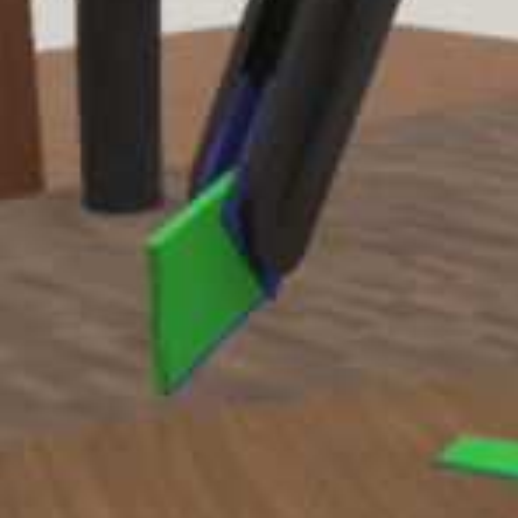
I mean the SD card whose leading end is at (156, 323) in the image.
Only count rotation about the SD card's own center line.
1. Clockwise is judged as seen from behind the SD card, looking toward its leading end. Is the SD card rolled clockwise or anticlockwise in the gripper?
Anticlockwise
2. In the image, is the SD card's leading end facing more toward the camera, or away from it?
Toward
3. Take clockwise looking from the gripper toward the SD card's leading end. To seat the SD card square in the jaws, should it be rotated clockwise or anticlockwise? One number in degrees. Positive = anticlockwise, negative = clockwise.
-4
